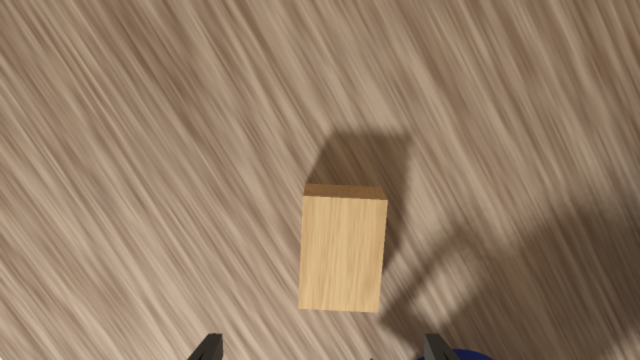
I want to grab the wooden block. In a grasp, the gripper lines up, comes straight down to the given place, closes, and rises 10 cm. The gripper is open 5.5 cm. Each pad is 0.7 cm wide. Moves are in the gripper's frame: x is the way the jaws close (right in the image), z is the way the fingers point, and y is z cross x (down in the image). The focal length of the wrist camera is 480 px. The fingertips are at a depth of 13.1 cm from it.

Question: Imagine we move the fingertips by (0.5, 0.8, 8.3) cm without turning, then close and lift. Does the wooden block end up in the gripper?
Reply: No

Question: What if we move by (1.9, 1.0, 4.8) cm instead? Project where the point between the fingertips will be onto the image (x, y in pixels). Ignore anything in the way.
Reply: (373, 298)

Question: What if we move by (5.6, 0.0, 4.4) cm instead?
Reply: (477, 278)

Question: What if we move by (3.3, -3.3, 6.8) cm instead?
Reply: (406, 174)

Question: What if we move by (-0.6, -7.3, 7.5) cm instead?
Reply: (308, 72)

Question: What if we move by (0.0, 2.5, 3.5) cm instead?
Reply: (323, 353)

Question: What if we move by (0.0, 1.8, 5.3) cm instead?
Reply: (323, 311)

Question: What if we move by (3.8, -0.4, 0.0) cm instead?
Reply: (461, 330)
